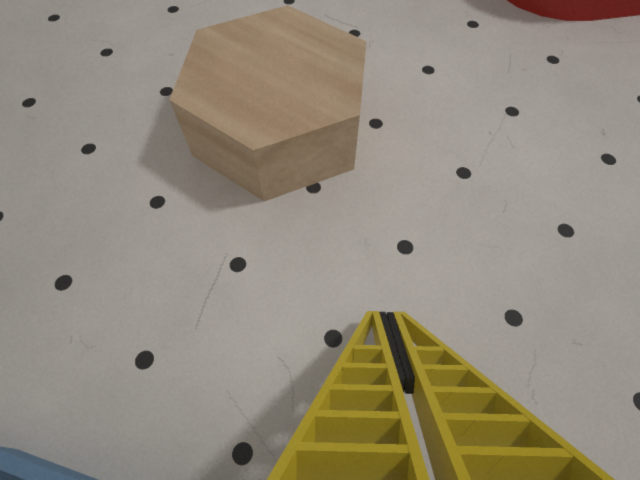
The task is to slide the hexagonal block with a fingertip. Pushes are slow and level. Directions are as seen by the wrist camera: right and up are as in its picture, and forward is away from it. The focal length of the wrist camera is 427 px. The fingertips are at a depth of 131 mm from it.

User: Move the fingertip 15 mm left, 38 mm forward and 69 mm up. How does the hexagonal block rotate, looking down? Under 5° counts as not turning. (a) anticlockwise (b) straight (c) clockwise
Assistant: a
